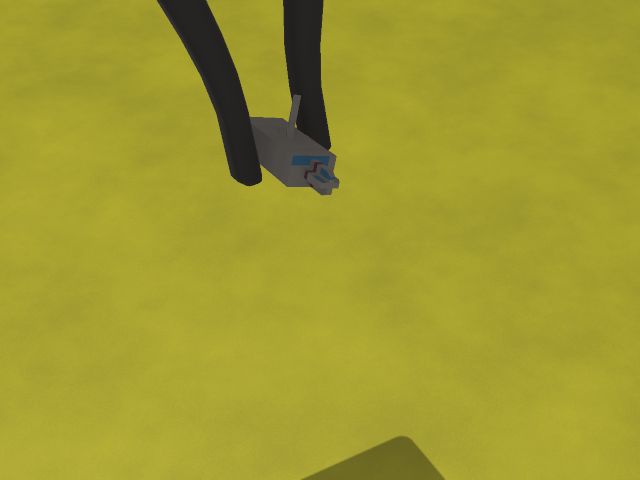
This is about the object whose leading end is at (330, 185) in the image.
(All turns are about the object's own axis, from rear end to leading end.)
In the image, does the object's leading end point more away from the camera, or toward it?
toward

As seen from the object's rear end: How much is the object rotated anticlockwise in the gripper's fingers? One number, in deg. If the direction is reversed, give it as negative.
23

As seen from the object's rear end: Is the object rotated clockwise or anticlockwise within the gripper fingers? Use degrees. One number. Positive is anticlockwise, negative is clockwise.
23

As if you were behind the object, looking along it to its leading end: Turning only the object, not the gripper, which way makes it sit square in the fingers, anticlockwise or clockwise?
clockwise
